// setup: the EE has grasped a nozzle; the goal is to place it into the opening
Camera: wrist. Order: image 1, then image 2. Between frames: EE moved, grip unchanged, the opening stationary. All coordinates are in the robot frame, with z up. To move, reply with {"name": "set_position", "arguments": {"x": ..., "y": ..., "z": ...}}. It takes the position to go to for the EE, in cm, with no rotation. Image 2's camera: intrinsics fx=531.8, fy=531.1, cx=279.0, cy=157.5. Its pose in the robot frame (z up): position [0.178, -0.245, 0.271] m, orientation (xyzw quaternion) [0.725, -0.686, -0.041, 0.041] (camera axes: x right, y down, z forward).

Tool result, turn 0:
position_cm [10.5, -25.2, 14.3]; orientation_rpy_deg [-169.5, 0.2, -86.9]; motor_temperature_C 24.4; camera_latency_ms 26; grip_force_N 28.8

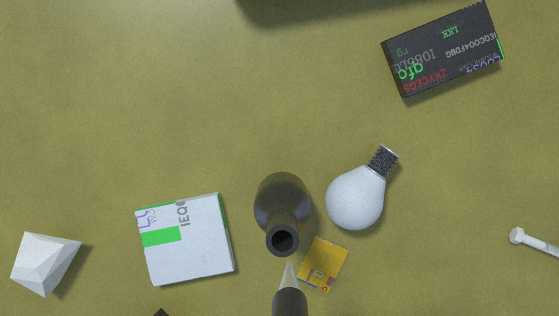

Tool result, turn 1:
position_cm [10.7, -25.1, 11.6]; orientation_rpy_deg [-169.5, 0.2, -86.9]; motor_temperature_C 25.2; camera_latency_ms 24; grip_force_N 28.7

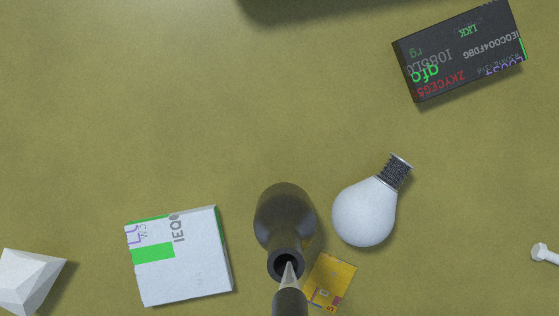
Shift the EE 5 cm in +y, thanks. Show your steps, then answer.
Now at [10.7, -25.1, 11.6]
Move by [0.0, 5.0, 0.0]
x: 10.7 + 0.0 = 10.7
y: -25.1 + 5.0 = -20.1
z: 11.6 + 0.0 = 11.6
=> {"name": "set_position", "arguments": {"x": 10.7, "y": -20.1, "z": 11.6}}

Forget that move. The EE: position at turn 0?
[10.5, -25.2, 14.3]
